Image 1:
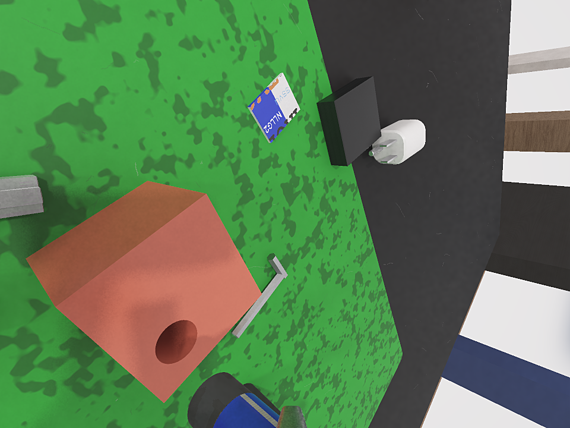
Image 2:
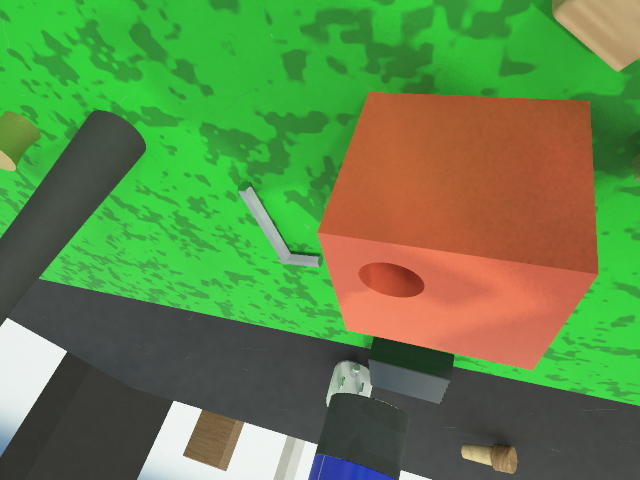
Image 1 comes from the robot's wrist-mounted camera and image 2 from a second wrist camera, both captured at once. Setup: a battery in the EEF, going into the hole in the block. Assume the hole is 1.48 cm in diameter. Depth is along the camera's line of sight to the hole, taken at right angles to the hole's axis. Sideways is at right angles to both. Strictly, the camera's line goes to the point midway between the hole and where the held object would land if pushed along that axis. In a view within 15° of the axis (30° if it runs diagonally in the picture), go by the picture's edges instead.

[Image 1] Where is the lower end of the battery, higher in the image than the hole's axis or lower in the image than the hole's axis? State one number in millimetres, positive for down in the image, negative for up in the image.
4.5
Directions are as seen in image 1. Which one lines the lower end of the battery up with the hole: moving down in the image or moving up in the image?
Up
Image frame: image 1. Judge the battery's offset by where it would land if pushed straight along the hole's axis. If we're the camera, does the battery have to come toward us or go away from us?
away from us
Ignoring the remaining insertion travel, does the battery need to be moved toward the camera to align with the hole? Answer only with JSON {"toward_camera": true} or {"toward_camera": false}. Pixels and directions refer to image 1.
{"toward_camera": false}
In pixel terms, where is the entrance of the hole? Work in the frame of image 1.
[177, 341]
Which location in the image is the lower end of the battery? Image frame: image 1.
[211, 398]
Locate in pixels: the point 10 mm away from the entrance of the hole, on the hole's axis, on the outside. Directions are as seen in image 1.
[192, 355]
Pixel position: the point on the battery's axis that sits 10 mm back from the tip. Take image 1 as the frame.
[235, 422]
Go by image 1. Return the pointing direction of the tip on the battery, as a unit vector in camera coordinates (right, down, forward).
[-0.72, -0.16, 0.67]
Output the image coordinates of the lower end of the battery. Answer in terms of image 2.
[370, 406]
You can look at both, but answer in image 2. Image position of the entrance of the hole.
[390, 280]
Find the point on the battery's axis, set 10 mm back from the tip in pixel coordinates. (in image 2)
[356, 466]
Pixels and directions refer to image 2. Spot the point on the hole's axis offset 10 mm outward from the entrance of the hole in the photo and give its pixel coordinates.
[381, 321]
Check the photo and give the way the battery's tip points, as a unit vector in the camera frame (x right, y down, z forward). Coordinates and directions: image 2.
[0.29, -0.81, 0.51]
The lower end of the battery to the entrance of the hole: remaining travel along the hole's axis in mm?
28.4 mm
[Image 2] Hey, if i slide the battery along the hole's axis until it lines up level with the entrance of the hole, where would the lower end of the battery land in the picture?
[400, 272]
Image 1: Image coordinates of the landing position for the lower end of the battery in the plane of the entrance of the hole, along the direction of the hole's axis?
[162, 349]
